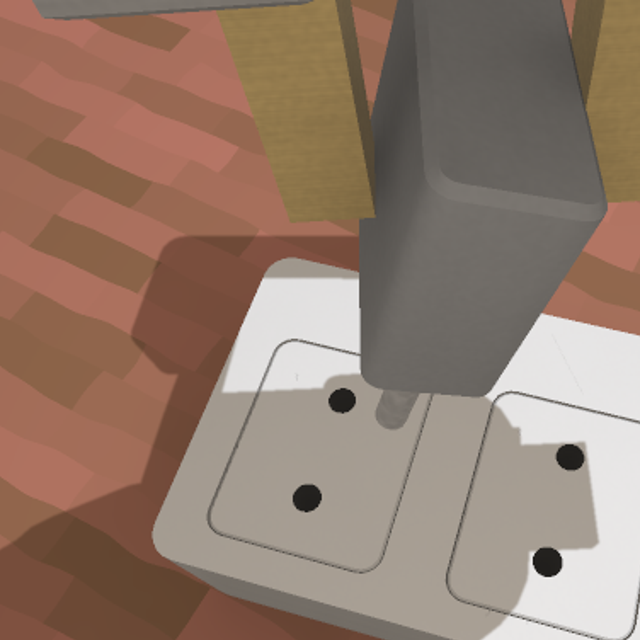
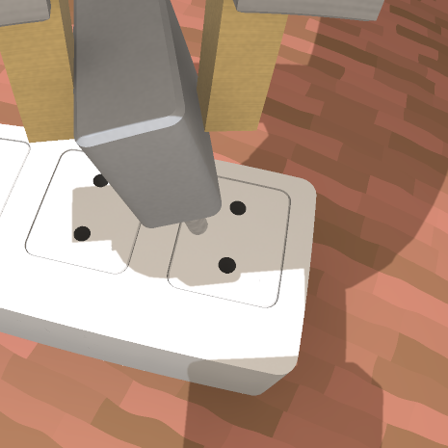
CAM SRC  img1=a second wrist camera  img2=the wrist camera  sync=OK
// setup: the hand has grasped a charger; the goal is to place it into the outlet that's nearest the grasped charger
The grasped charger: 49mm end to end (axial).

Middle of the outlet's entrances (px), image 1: (325, 447)
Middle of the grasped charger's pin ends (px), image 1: (388, 358)
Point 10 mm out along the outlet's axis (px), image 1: (315, 426)
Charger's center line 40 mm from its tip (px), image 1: (472, 138)
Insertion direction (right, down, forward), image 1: [0.01, 0.40, 0.91]
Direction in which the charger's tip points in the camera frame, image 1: [-0.27, 0.47, 0.84]
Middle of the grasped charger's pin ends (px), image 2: (193, 188)
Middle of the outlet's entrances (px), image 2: (232, 235)
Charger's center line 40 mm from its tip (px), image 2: (138, 77)
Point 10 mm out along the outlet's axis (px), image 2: (237, 218)
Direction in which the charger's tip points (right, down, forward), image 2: [0.33, 0.31, 0.89]
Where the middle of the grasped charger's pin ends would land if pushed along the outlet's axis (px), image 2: (186, 245)
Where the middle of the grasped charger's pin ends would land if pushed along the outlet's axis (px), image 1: (401, 433)
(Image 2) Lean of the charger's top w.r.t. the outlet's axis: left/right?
Left
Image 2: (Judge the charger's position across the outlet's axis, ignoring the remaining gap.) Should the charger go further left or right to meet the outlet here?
right
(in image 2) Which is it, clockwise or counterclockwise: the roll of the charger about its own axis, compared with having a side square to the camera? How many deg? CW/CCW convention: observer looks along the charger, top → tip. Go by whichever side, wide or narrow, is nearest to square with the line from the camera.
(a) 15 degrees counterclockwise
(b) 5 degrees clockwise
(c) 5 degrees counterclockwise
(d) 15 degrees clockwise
d
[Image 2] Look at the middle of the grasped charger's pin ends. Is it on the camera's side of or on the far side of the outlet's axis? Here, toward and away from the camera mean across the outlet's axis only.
Camera's side
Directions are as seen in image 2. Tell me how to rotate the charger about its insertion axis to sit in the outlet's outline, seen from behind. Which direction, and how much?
Clockwise, 18 degrees
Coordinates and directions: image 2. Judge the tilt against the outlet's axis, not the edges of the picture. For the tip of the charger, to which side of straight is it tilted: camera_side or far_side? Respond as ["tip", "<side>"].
["tip", "far_side"]
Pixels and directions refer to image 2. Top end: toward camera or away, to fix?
away
